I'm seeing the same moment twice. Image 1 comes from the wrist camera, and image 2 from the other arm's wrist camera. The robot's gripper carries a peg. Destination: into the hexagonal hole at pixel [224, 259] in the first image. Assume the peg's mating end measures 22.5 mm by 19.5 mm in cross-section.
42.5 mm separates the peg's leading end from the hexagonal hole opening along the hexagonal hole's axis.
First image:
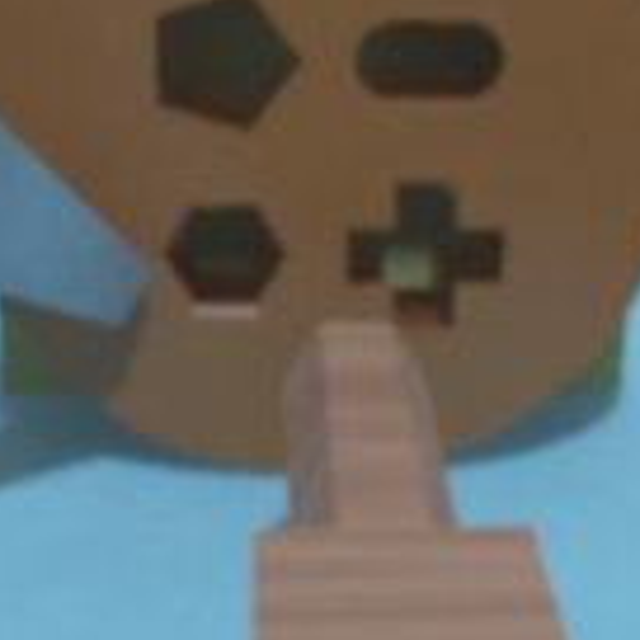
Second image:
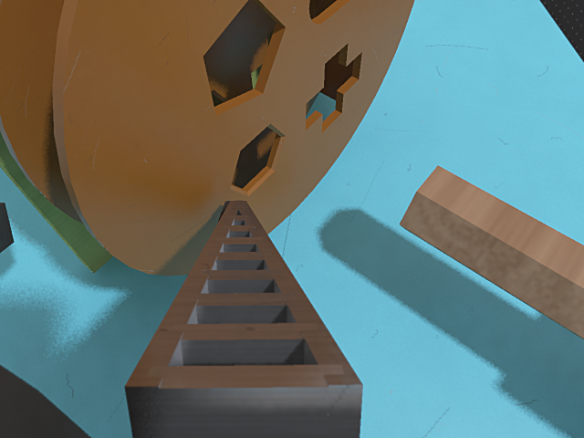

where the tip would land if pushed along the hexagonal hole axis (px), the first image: (342, 288)
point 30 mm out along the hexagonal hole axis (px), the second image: (341, 215)
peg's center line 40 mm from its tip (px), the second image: (554, 276)
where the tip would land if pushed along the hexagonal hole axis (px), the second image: (304, 130)
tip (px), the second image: (420, 198)
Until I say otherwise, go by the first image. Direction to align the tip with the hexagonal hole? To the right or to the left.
left
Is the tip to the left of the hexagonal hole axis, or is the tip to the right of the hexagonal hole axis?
right
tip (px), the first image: (354, 379)
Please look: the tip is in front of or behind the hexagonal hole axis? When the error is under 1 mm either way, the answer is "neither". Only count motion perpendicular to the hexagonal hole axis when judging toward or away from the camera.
behind
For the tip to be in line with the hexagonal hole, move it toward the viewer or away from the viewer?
toward
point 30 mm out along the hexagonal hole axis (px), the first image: (220, 319)
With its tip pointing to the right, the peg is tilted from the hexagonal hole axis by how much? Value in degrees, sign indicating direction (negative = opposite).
0
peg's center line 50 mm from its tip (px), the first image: (374, 530)
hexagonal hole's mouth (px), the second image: (258, 161)
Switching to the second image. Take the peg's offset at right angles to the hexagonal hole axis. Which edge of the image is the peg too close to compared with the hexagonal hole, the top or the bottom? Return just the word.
top
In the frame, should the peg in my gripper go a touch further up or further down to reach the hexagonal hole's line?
down
